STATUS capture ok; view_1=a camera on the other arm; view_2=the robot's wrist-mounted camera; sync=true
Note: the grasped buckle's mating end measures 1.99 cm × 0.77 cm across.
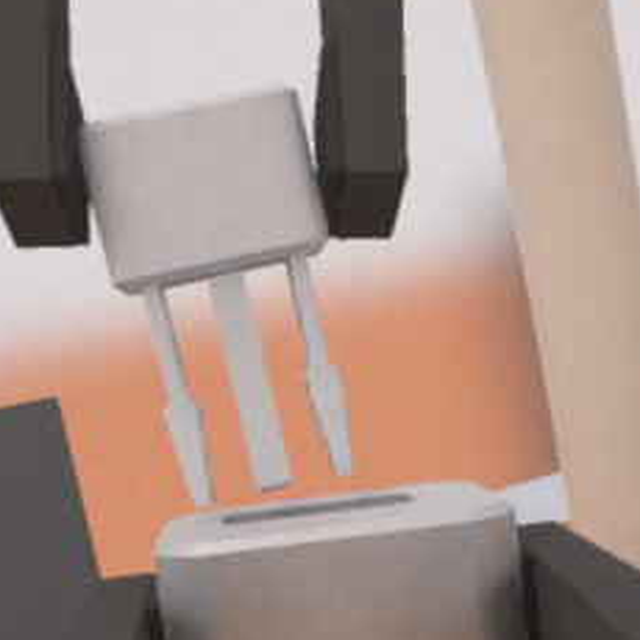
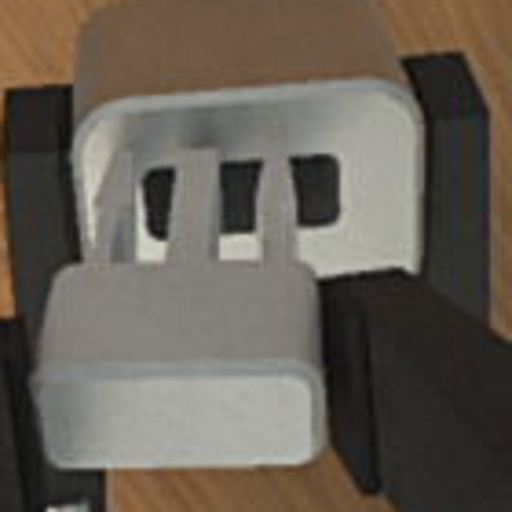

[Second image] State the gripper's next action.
Swing the grasped buckle's tail end 6° to the right, pivoting on its tip. Shift the grasped buckle 4.0 mm to the right and 4.3 mm further from the camera. Then guide it straight in.
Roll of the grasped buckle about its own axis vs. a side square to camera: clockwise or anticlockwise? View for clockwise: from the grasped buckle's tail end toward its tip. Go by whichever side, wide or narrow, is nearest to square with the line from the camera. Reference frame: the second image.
anticlockwise
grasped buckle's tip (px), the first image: [274, 486]
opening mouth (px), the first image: [317, 508]
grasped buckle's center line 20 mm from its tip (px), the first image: [233, 310]
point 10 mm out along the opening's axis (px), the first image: [307, 418]
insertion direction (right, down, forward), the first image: [0.11, 0.98, 0.15]
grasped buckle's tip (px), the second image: [200, 180]
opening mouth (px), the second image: [242, 197]
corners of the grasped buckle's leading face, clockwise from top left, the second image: [111, 149], [286, 144], [288, 209], [118, 215]
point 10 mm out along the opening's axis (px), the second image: [250, 245]
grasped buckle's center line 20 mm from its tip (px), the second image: [190, 281]
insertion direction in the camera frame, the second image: [-0.06, -0.53, 0.85]
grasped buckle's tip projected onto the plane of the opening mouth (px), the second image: [199, 168]
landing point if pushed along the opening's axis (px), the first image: [277, 509]
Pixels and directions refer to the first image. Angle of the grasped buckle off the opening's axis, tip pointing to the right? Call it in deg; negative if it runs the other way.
6
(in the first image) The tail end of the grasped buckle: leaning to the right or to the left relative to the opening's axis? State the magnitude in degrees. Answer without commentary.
left, 6°
